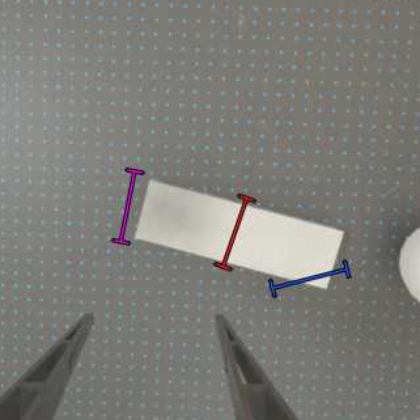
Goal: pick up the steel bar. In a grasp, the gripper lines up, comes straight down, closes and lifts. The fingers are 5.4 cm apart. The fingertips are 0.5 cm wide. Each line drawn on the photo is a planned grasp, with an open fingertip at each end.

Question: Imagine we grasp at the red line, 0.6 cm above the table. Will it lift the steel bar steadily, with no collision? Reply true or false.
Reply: true
